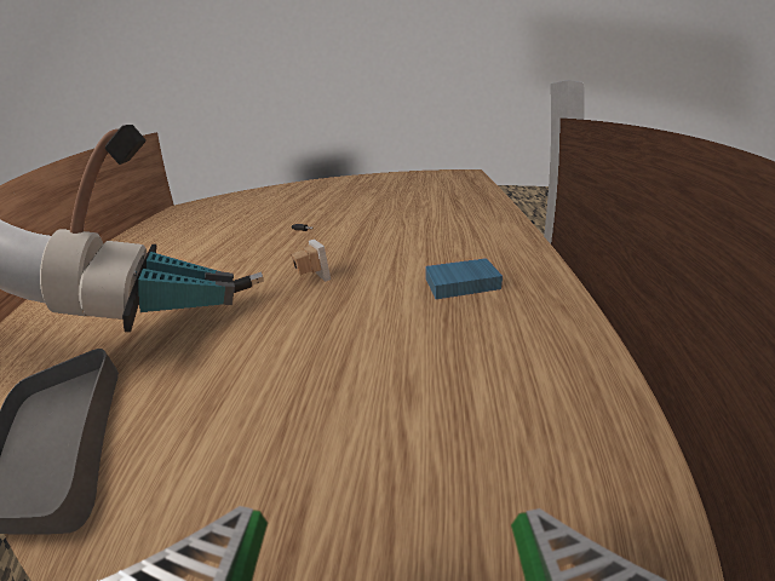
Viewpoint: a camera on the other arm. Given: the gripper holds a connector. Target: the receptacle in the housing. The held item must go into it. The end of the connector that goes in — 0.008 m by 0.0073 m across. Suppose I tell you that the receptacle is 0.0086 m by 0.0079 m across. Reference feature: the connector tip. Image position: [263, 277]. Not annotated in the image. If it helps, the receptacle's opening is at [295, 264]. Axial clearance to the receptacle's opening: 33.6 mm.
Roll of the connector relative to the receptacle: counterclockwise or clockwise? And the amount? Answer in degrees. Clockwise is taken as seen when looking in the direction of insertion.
Can't tell exactly from this view: probably between 46.0 degrees clockwise and 20.0 degrees counterclockwise. I'd look again from closer, or from another side.
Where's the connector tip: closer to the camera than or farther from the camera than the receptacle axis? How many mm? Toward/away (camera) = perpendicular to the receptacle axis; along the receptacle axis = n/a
Hard to tell from this view: somewhere between 3 mm closer and 21 mm farther. I'd look again from closer, or from another side.
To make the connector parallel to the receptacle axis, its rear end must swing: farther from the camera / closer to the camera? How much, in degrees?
Hard to tell from this view: probably between 37.0 degrees closer and 2.0 degrees closer. A closer look or another angle would help.
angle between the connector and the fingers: 26.6 degrees
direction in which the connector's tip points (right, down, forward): [0.88, -0.31, 0.36]
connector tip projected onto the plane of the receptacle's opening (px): [295, 265]
